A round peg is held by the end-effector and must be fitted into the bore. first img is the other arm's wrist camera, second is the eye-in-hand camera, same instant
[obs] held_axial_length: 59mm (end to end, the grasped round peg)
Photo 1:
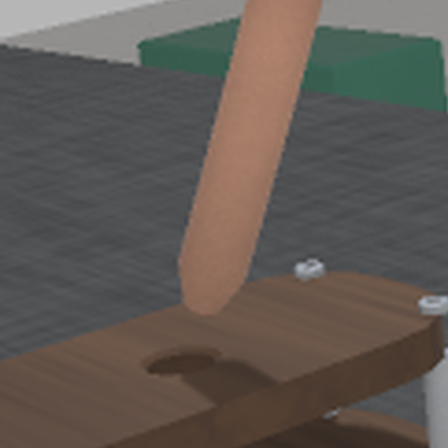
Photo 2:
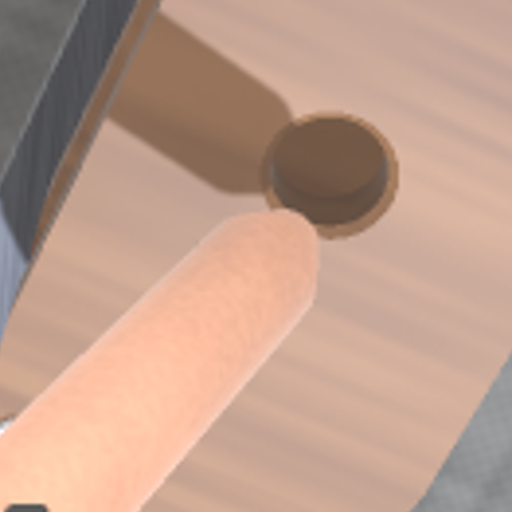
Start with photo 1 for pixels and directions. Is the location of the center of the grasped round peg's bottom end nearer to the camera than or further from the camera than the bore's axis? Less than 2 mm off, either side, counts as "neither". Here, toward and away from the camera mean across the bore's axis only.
neither

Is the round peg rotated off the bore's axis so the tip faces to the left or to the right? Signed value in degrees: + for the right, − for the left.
-20

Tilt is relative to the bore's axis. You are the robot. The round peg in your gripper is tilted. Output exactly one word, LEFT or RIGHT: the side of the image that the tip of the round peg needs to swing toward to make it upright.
RIGHT

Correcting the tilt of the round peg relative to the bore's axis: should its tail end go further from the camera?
Yes

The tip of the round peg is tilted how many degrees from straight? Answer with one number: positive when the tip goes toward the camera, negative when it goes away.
-12°
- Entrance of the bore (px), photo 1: (180, 360)
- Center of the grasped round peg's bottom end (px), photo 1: (202, 304)
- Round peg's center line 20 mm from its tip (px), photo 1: (237, 176)
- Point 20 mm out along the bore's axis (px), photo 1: (163, 222)
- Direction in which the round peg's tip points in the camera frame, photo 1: [-0.17, 0.88, 0.45]
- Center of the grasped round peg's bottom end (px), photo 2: (288, 239)
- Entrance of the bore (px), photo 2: (329, 176)
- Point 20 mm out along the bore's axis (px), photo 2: (334, 293)
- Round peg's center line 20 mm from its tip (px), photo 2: (173, 362)
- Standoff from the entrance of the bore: 8 mm
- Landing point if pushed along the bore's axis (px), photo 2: (289, 198)
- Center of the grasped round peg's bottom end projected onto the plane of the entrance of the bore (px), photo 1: (208, 356)

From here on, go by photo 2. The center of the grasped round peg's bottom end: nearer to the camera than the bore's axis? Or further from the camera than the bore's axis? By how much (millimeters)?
Further, 2 mm
